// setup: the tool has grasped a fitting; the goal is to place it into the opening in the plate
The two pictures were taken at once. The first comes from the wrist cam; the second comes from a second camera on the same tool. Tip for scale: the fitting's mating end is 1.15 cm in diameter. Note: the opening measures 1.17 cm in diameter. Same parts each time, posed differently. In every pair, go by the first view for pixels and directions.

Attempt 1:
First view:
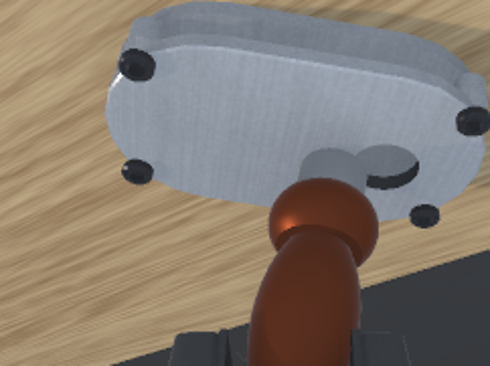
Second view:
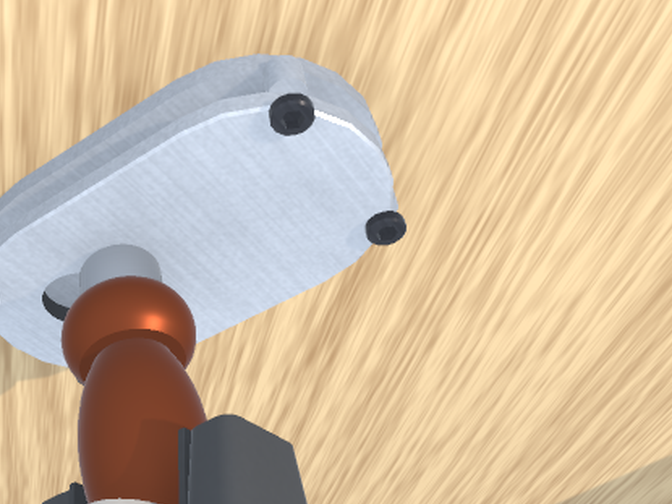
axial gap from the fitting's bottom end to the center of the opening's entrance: 0.7 mm

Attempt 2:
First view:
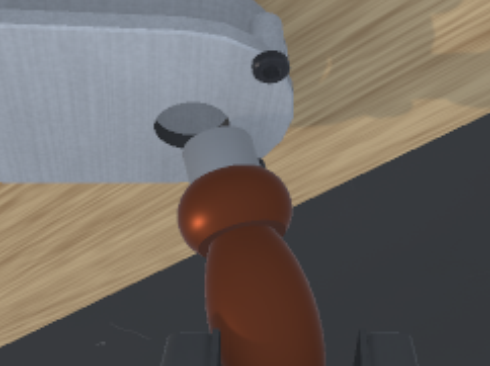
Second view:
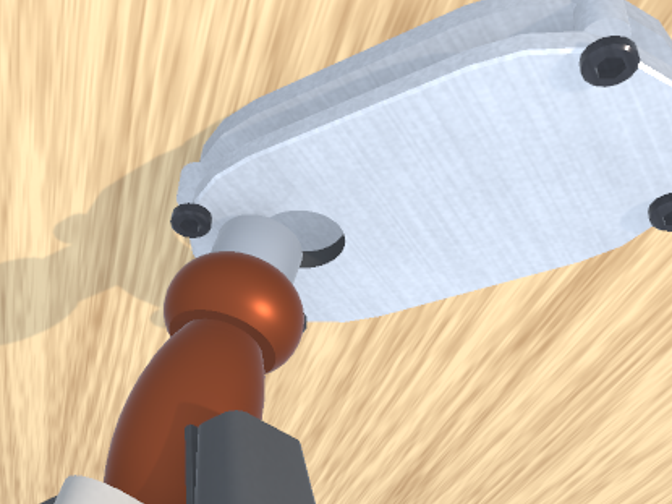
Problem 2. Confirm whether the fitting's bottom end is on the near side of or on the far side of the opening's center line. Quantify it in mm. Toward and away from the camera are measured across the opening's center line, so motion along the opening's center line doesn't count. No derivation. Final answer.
3.5 mm to the far side
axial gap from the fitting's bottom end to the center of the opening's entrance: 1.3 mm

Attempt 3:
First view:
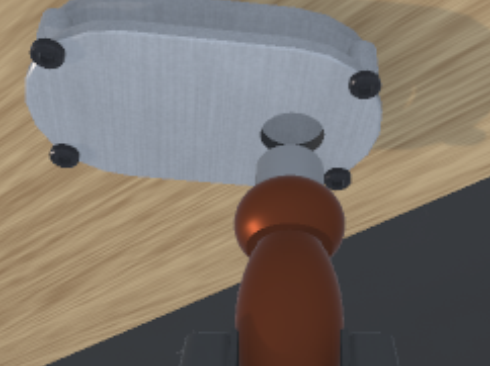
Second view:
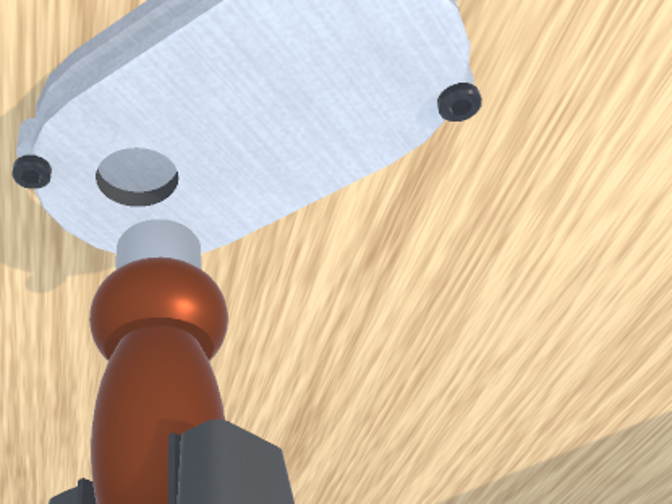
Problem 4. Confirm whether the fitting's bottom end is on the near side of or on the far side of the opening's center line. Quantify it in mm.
3.8 mm to the near side
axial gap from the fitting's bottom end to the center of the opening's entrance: 10.6 mm
